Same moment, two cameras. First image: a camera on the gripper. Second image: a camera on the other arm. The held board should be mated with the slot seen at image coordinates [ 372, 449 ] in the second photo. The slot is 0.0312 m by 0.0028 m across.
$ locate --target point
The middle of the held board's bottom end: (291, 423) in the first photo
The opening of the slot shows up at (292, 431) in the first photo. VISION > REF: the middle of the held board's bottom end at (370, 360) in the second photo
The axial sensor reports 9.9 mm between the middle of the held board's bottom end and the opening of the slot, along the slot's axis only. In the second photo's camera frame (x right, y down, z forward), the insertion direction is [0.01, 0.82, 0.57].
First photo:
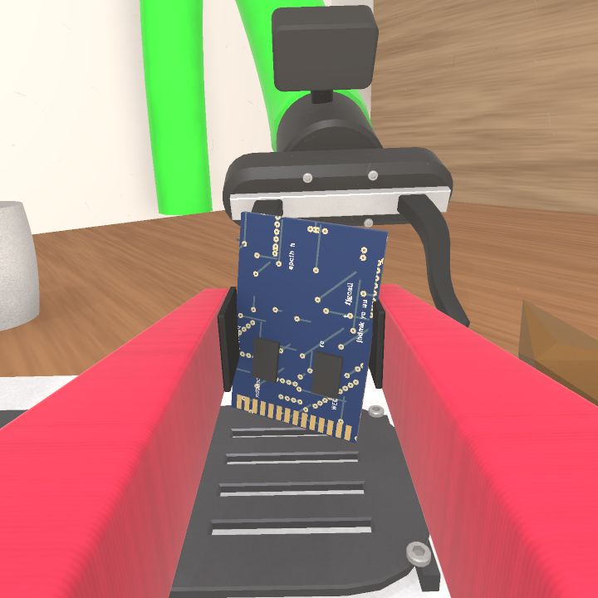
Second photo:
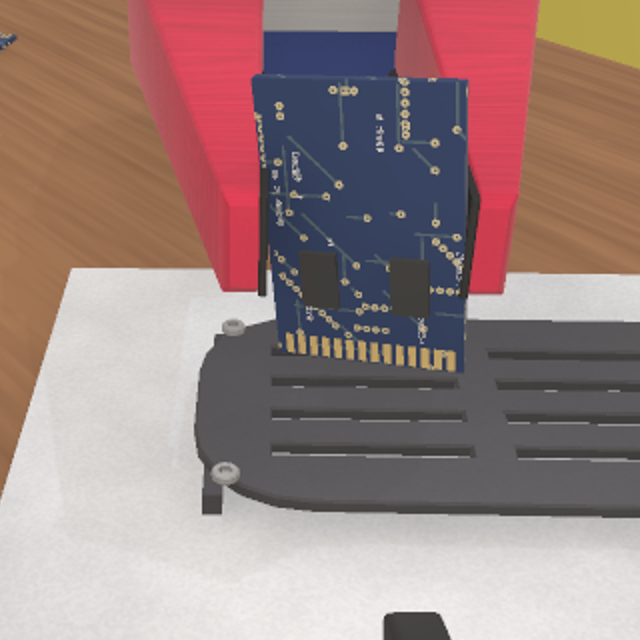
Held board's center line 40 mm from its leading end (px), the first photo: (308, 250)
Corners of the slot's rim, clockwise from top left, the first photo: (232, 429), (352, 427), (354, 434), (230, 436)
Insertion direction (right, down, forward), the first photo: [0.03, 0.95, 0.32]
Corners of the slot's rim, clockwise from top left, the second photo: (272, 442), (471, 446), (474, 456), (272, 453)
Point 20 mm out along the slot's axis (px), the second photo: (382, 339)
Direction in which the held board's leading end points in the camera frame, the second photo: [0.12, 0.80, 0.59]
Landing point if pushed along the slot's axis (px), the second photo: (366, 412)
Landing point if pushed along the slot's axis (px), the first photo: (293, 459)
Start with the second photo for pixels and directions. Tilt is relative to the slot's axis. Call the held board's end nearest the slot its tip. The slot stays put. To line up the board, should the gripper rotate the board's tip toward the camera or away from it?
Rotate the tip 2° toward the camera.
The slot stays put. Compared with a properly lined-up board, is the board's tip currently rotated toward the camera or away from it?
The tip is rotated 2° away from the camera.
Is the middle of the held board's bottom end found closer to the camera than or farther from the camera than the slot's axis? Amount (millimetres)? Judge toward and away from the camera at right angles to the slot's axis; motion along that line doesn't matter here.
Farther, 10.2 mm
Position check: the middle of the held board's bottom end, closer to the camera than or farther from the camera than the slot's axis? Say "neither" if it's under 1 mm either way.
Farther
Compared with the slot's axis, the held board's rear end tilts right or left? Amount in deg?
Left, 6°
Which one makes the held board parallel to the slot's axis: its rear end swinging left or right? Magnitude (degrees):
Right, 6°
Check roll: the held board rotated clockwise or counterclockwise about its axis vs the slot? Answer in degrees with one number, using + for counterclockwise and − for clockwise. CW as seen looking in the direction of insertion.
-20
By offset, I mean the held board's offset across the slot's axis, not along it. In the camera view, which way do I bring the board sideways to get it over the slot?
To the right
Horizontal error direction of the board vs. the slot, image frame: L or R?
L
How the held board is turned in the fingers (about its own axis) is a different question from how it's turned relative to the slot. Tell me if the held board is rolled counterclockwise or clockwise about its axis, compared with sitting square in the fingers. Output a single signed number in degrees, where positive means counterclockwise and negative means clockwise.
-20
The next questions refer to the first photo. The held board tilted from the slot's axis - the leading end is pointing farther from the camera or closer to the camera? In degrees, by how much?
Closer, 1°
